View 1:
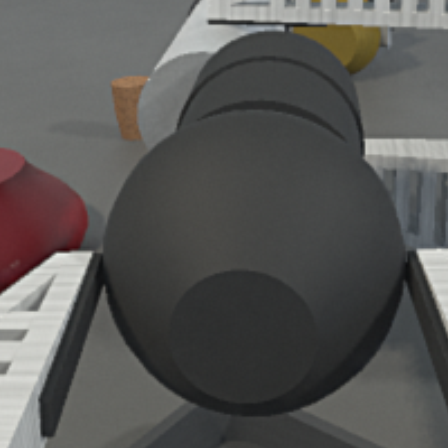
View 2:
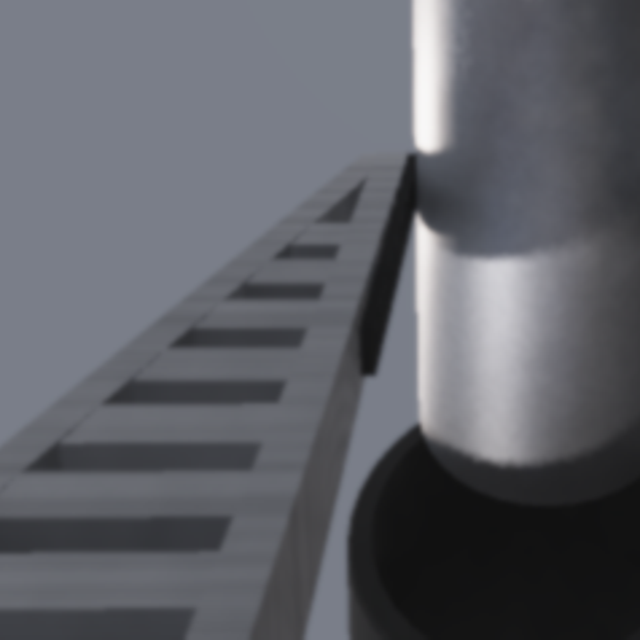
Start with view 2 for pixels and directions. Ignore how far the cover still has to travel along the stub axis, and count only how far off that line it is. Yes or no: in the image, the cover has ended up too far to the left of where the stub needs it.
Yes

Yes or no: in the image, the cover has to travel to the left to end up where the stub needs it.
No

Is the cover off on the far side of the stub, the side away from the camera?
No

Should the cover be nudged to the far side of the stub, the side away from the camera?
Yes

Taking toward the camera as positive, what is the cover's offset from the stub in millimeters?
12.7 mm
